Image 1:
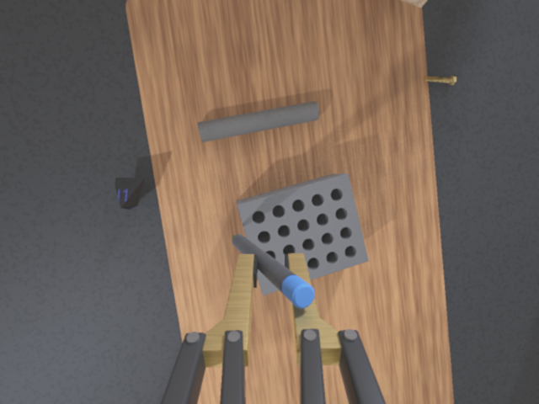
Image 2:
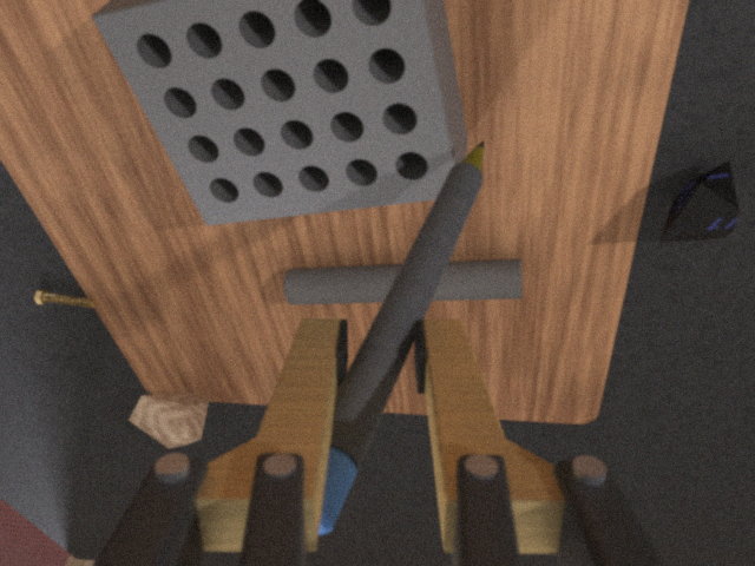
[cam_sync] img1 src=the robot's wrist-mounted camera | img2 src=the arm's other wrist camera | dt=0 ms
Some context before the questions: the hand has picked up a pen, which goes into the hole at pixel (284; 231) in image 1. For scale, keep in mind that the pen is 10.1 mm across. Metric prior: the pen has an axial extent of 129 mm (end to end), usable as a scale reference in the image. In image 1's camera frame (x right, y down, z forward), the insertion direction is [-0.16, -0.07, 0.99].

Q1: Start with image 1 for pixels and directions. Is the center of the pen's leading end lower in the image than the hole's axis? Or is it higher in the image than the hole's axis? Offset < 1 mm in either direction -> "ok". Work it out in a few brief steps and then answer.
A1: Leading end at (232, 235), hole at (284, 231)
Gap along the axis ≈ 4.0 mm
Pushed straight in, it lands at (232, 234)
Its miss has a component of 1.8 px toward the bottom of the picture
Scale that way ≈ 1.17 px/mm
Offset = 1.8 / 1.17 = 1.5 mm
=> lower
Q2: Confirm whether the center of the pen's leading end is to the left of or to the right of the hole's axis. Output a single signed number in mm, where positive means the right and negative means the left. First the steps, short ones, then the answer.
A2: Leading end at (232, 235), hole at (284, 231)
Gap along the axis ≈ 4.0 mm
Pushed straight in, it lands at (232, 234)
Its miss has a component of 51.7 px to the left
Scale that way ≈ 1.18 px/mm
Offset = 51.7 / 1.18 = 43.8 mm
=> -43.8
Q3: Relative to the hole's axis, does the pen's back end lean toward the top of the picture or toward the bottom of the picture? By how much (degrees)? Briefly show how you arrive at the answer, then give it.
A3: Leading end at (232, 235)
50 mm back along its center line: (249, 250)
If it were straight, that would be at (233, 251)
The difference has a component of 0.2 px toward the top of the picture
At about 1.51 px/mm, that's 0.2 / 1.51 = 0.1 mm
Its back end leans asin(0.1 / 50) = 0° that way
=> 0°
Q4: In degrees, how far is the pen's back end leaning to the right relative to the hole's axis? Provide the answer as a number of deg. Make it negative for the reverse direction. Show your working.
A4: Leading end at (232, 235)
50 mm back along its center line: (249, 250)
If it were straight, that would be at (233, 251)
The difference has a component of 15.8 px to the right
At about 1.54 px/mm, that's 15.8 / 1.54 = 10.3 mm
Its back end leans asin(10.3 / 50) = 12° that way, so its leading end points to the left
=> 12
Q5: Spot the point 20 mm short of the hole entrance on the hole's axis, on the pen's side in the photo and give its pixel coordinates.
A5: (288, 236)
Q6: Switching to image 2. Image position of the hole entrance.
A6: (347, 127)
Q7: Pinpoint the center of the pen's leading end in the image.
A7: (482, 142)
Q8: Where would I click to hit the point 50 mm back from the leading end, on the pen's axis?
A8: (436, 240)
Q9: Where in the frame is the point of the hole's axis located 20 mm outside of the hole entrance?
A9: (334, 161)
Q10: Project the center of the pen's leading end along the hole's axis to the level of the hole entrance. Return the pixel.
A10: (483, 135)
